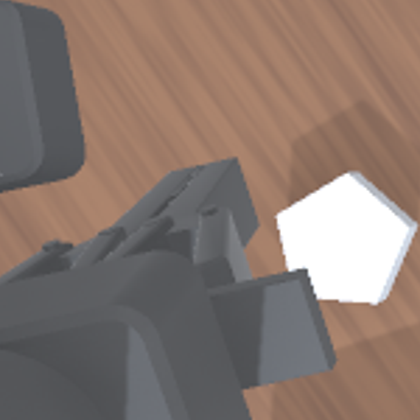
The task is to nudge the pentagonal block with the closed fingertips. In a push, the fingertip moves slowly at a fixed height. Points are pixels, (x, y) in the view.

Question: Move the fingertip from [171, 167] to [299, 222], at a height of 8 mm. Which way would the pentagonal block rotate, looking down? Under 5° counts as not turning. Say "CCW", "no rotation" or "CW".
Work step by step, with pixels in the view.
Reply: In the view, it goes mostly right.
The center of mass is at [345, 241].
The push's line passes through the center of mass.
Pushing right, through the center of mass, slides it with almost no turn.
Answer: no rotation
